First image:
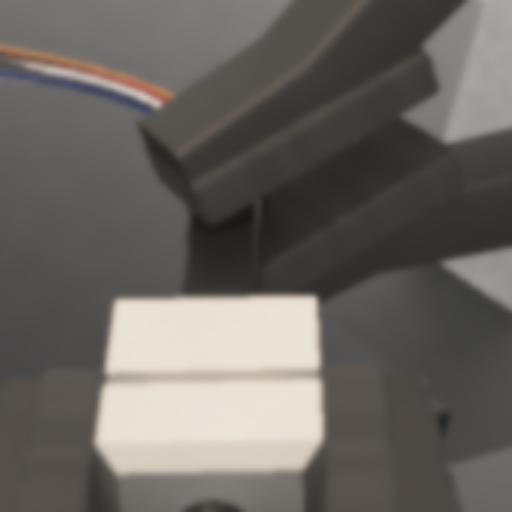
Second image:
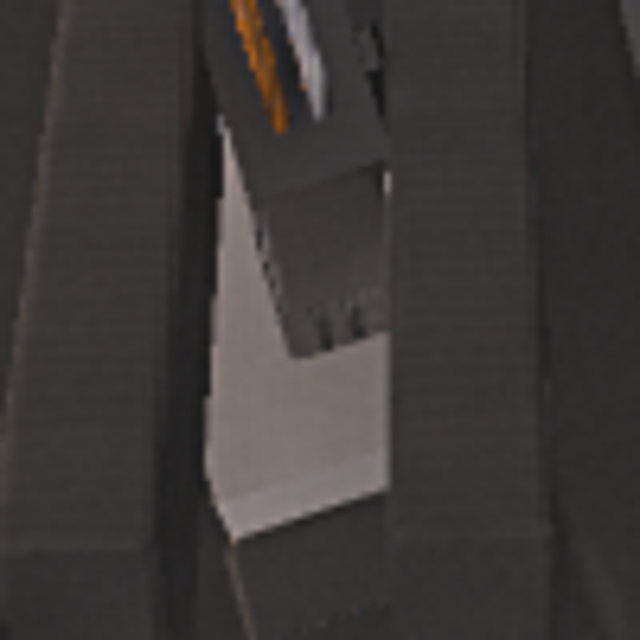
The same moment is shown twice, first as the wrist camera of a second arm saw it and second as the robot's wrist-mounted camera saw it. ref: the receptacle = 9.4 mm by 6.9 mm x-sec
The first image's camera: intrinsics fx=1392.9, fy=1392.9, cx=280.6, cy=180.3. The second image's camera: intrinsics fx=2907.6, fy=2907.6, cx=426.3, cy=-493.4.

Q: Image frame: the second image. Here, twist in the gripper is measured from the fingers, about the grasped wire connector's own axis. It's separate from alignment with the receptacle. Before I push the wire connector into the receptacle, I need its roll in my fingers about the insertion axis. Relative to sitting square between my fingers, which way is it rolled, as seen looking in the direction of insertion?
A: Counterclockwise
